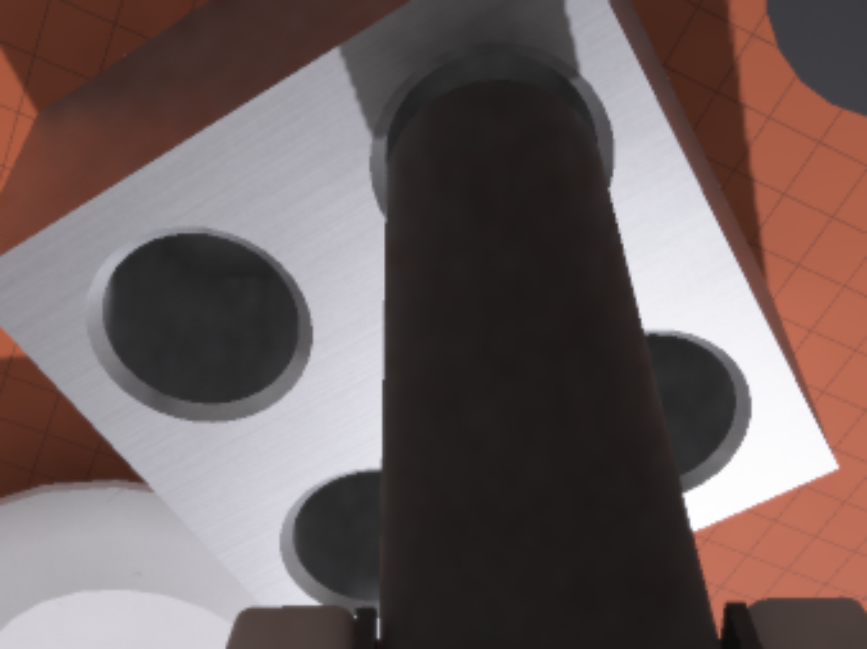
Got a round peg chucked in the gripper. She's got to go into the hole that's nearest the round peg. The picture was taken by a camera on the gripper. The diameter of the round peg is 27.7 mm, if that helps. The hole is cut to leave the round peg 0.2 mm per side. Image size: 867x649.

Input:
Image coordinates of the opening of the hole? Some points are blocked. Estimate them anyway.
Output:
(492, 165)
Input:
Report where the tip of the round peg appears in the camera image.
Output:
(494, 187)
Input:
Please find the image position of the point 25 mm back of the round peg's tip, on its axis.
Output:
(505, 287)
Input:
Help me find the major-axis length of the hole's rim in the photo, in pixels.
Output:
215
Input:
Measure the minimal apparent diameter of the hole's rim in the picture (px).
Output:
201
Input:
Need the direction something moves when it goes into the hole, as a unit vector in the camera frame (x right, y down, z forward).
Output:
[-0.02, -0.68, 0.74]
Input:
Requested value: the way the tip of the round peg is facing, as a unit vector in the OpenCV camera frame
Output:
[-0.02, -0.68, 0.74]
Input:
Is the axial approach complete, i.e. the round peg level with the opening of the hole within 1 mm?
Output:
No
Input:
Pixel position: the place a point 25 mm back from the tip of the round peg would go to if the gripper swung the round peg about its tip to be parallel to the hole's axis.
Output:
(505, 287)
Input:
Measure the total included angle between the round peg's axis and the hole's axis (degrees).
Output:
0
